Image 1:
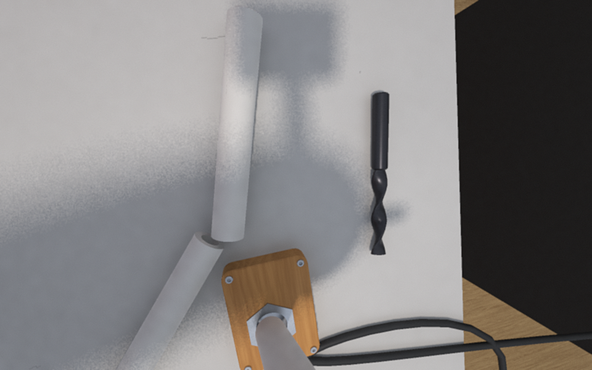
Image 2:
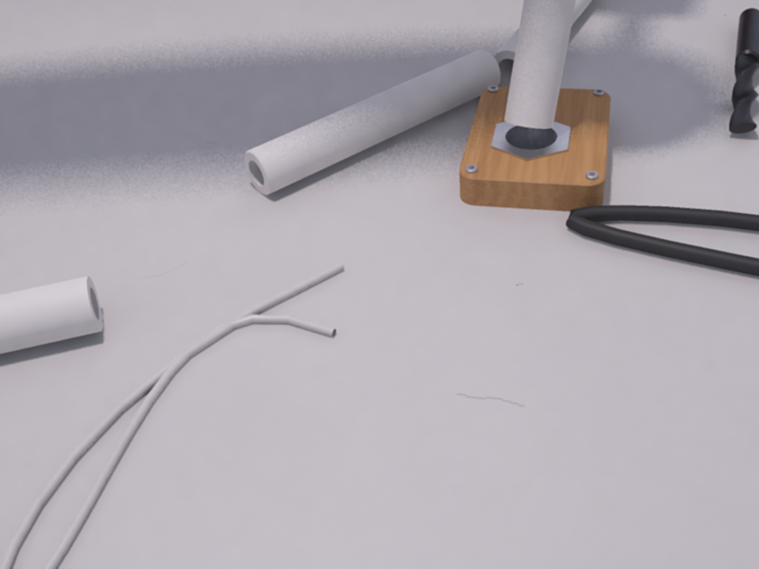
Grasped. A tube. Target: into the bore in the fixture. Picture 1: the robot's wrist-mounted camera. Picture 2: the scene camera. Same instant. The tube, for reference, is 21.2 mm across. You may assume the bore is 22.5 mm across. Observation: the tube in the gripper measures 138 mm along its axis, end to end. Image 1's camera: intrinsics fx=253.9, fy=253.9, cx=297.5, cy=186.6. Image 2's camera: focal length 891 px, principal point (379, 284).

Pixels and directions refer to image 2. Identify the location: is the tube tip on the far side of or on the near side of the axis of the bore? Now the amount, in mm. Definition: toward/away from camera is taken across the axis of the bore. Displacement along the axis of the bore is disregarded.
Far side, 0.8 mm
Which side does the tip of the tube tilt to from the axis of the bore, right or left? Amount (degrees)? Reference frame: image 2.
Left, 8.1°
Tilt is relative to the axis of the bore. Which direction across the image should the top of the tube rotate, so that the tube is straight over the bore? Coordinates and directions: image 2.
Left
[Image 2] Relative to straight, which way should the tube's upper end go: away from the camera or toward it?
Its upper end should go toward the camera.
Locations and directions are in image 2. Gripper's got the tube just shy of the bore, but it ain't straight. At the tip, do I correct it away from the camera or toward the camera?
Away
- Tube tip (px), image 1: (270, 332)
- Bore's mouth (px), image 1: (271, 327)
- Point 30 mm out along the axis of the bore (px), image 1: (277, 361)
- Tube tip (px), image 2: (528, 123)
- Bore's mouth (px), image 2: (531, 136)
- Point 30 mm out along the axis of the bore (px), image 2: (533, 73)
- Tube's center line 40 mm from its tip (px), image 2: (544, 28)
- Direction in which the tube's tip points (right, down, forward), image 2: [-0.11, 0.93, 0.35]
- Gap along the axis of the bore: 6.0 mm
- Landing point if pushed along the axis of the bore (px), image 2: (528, 135)
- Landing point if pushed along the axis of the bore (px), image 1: (269, 326)
